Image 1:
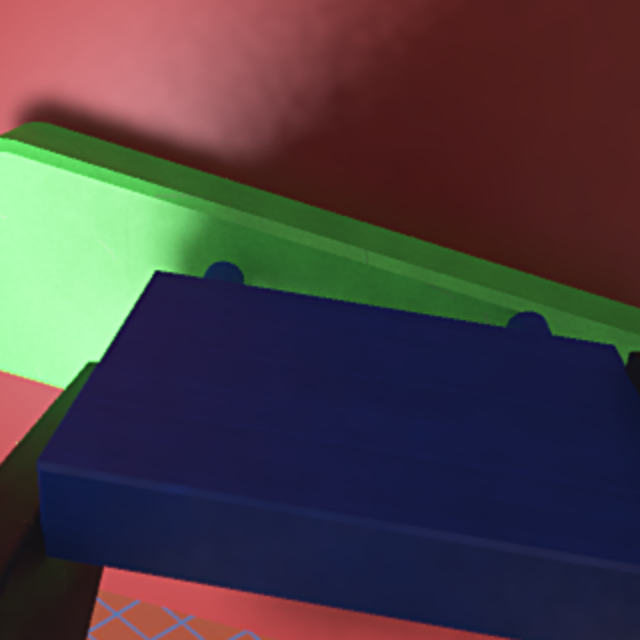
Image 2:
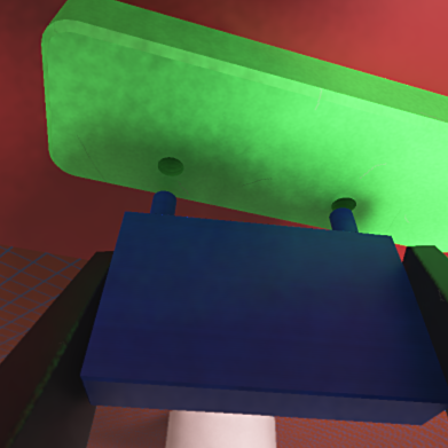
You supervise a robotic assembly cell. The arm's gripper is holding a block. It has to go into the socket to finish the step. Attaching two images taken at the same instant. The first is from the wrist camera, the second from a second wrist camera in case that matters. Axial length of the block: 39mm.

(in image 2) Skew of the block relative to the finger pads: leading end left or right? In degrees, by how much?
left, 2°
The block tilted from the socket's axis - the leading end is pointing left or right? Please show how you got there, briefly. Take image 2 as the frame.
Leading end at [253, 205]
30 mm back along its center line: [262, 341]
If it were straight, that would be at [257, 346]
The difference has a component of 5.3 px right
At about 6.29 px/mm, that's 5.3 / 6.29 = 0.8 mm
Its back end leans asin(0.8 / 30) = 2° that way, so its leading end points left
So: left
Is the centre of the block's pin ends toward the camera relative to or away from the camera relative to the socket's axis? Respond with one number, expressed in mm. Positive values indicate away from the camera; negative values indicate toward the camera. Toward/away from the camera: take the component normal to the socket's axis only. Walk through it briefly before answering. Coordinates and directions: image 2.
Image 2: leading end at [253, 205], socket at [260, 187]
Image 1: leading end at [374, 300], socket at [363, 327]
Let g be the gap along the axis, d the offset away from image 2's camera, and s the offset to the right in image 2
s ≈ -1.5 mm
In image 2 it looks 4.0 mm out along the axis: 0.73 g + 0.69 d + 0.01 s = 4.0
In image 1 it looks -3.3 mm out along the axis: 0.48 g - 0.88 d + 0.02 s = -3.3
Solving: g = 1.3 mm, d = 4.4 mm
So: 4.4
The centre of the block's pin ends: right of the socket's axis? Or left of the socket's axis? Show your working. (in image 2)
Leading end at [253, 205], socket at [260, 187]
Gap along the axis ≈ 1.3 mm
Pushed straight in, it lands at [253, 201]
Its miss has a component of 7.3 px left
Scale that way ≈ 4.74 px/mm
Offset = 7.3 / 4.74 = 1.5 mm
So: left
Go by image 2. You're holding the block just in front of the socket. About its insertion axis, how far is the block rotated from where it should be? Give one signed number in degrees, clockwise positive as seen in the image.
-9°
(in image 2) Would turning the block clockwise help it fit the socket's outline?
Yes.
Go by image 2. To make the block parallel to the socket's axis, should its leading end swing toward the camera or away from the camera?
toward
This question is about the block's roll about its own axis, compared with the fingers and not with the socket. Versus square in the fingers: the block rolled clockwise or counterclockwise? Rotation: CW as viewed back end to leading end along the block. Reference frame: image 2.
clockwise
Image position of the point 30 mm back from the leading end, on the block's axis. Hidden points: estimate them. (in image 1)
[373, 479]
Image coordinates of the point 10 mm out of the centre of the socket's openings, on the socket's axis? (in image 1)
[364, 368]
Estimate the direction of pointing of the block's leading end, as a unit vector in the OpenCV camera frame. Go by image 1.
[0.10, -0.46, 0.88]
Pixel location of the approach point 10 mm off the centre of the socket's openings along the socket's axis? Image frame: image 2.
[262, 225]
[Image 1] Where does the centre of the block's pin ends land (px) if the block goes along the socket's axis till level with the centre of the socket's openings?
[374, 296]
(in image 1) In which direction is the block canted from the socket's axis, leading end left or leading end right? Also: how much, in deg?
right, 2°
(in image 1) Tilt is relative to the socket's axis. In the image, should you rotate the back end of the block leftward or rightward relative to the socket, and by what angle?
Rightward, 2°
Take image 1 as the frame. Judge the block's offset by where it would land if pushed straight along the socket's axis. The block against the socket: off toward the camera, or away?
toward the camera
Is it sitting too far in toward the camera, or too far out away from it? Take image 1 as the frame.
Too far in toward the camera
